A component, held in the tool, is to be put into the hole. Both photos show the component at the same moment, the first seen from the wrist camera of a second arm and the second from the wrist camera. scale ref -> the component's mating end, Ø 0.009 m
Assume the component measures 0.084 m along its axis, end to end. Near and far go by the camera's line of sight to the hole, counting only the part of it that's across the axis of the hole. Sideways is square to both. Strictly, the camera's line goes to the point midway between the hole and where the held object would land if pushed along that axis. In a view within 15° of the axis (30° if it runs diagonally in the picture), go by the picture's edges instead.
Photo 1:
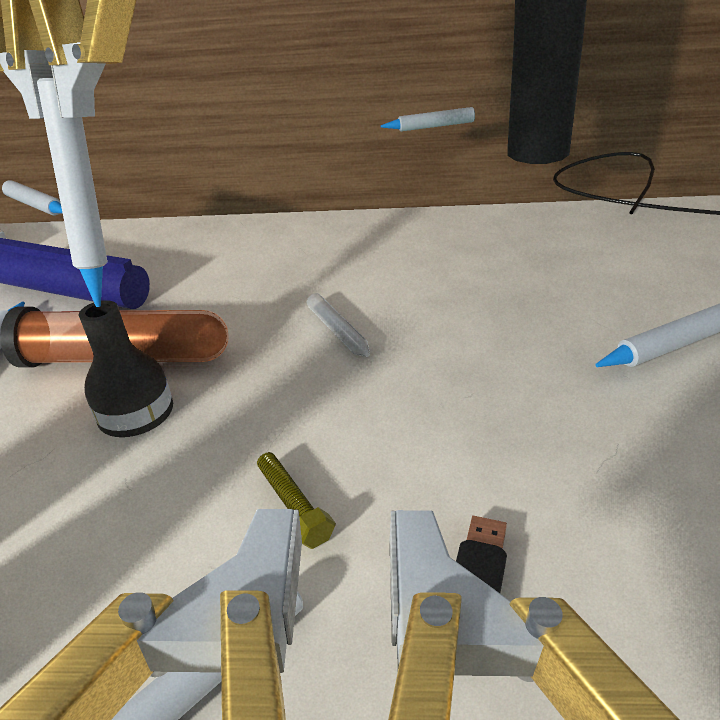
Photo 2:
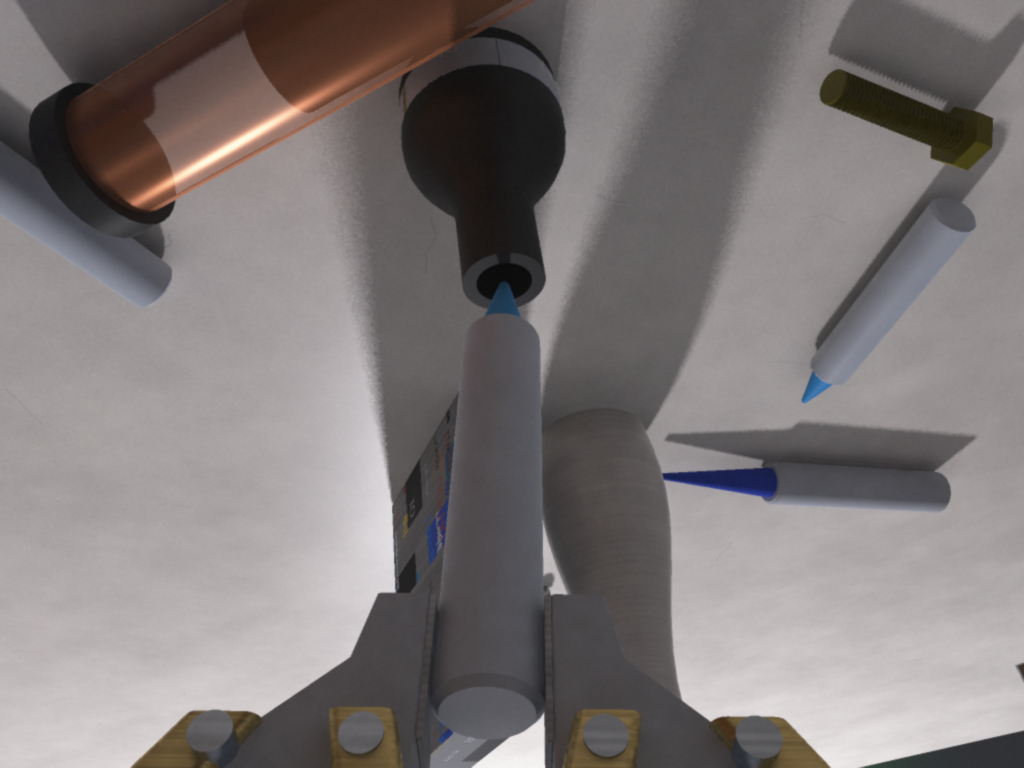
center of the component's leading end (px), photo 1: [98, 306]
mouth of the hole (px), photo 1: [98, 310]
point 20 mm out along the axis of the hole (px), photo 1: [82, 266]
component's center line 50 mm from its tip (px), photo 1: [74, 177]
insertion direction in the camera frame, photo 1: [0.07, 0.79, 0.60]
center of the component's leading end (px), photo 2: [504, 285]
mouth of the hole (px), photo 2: [504, 282]
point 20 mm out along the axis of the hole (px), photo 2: [516, 369]
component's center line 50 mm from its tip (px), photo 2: [496, 486]
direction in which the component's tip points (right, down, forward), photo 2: [0.02, -0.64, 0.77]
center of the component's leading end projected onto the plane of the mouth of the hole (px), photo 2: [503, 279]
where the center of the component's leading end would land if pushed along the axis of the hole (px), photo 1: [99, 309]
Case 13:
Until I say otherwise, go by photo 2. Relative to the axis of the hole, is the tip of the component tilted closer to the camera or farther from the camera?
farther
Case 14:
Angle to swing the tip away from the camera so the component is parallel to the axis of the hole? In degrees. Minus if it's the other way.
-15
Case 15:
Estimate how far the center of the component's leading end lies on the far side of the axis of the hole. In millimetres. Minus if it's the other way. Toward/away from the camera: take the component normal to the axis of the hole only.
-0.8
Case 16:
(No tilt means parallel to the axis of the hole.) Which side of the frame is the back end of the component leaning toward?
Left
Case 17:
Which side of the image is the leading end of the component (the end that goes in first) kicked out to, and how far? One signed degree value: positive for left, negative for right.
-6°
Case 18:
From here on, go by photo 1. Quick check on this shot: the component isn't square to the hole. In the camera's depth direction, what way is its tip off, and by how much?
Toward the camera, 13°
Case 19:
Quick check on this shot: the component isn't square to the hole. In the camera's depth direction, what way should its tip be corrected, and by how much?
Away from the camera, 13°
